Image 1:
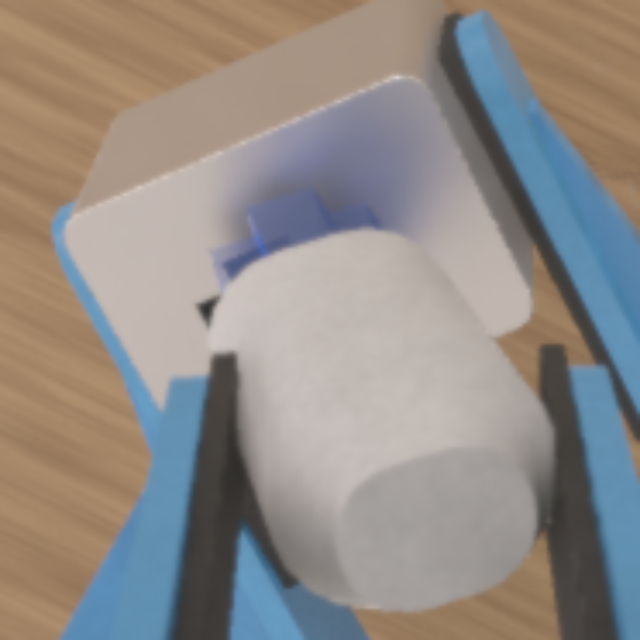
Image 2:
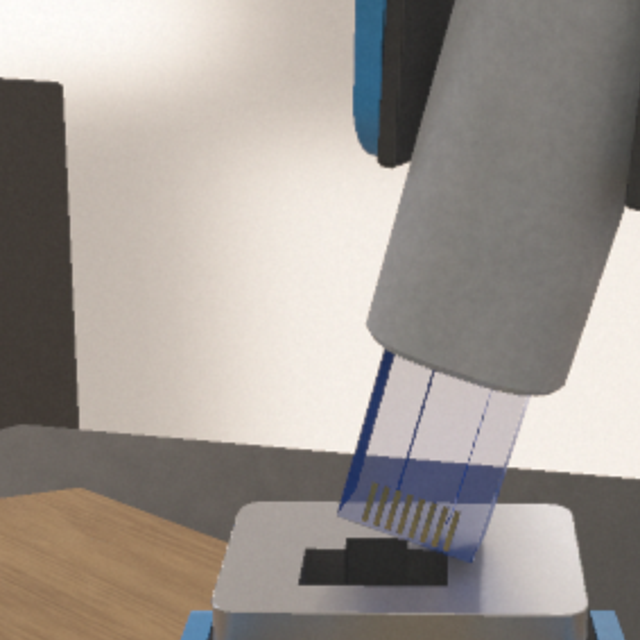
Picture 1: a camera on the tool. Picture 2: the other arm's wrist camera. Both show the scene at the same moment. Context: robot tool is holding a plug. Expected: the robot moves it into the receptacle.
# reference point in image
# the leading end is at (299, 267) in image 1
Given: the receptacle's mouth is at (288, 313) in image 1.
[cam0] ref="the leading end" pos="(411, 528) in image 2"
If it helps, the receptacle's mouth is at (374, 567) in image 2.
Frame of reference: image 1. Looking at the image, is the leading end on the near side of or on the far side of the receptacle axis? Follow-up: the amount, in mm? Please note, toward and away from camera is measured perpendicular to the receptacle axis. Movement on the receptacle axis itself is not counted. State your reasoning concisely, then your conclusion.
Image 1: leading end at (299, 267), receptacle at (288, 313)
Image 2: leading end at (411, 528), receptacle at (374, 567)
Let g be the gap along the axis, d the offset away from image 1's camera, and s the offset to the right in image 1
s ≈ 0.1 mm
In image 1 it looks -3.4 mm out along the axis: 0.44 g + 0.9 d = -3.4
In image 2 it looks 3.2 mm out along the axis: 0.9 g - 0.33 d - 0.28 s = 3.2
Solving: g = 1.9 mm, d = -4.7 mm
Final answer: near side, 4.7 mm
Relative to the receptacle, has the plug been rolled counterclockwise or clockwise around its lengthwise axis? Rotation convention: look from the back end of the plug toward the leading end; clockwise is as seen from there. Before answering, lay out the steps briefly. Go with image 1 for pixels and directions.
Across its leading end, its midline runs from (221, 291) to (376, 243)
Matched to the receptacle, that would run from (227, 305) to (370, 229)
So it's rolled about 11° clockwise
Final answer: clockwise
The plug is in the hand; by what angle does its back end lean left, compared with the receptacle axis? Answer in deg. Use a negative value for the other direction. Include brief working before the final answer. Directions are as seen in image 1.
Leading end at (299, 267)
30 mm back along its center line: (372, 406)
If it were straight, that would be at (254, 476)
The difference has a component of 100.0 px right
At about 16.79 px/mm, that's 100.0 / 16.79 = 6.0 mm
Its back end leans asin(6.0 / 30) = 12° that way, so its leading end points left
Final answer: -12
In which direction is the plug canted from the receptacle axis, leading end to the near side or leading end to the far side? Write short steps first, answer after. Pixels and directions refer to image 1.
Leading end at (299, 267)
30 mm back along its center line: (372, 406)
If it were straight, that would be at (254, 476)
The difference has a component of 83.1 px to the near side
At about 14.68 px/mm, that's 83.1 / 14.68 = 5.7 mm
Its back end leans asin(5.7 / 30) = 11° that way, so its leading end points to the far side
Final answer: far side
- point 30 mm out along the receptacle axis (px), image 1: (242, 525)
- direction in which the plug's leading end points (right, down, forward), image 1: [-0.19, -0.29, 0.94]
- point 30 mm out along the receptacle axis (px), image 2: (370, 191)
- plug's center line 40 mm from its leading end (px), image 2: (564, 32)
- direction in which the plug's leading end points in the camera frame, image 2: [-0.27, 0.87, 0.41]
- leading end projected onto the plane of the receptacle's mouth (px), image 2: (411, 548)
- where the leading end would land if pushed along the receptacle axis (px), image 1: (301, 257)
